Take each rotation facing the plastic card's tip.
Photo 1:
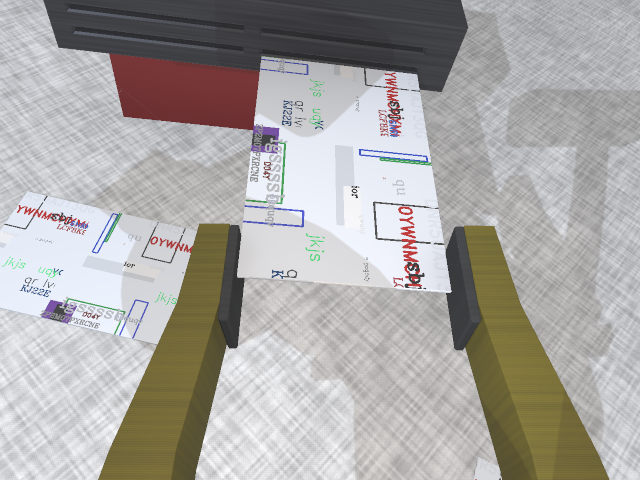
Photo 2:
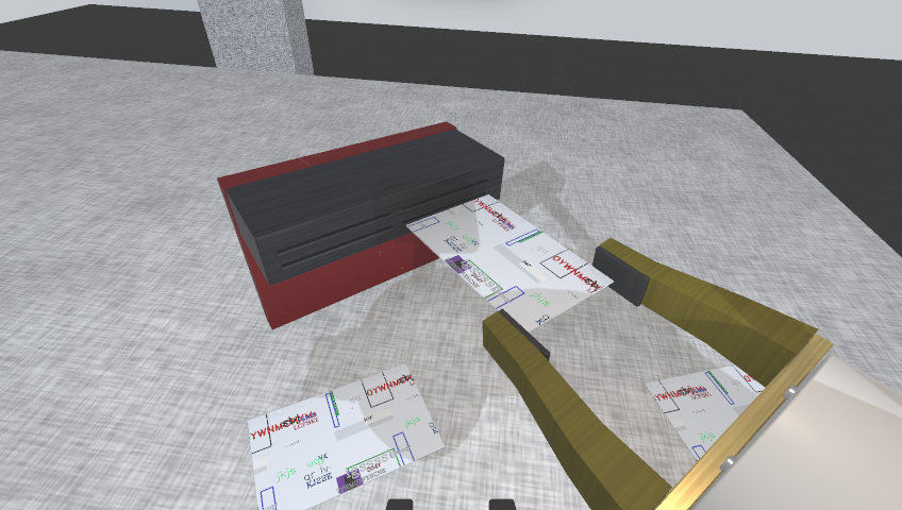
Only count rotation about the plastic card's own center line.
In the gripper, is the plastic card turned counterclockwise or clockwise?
Counterclockwise
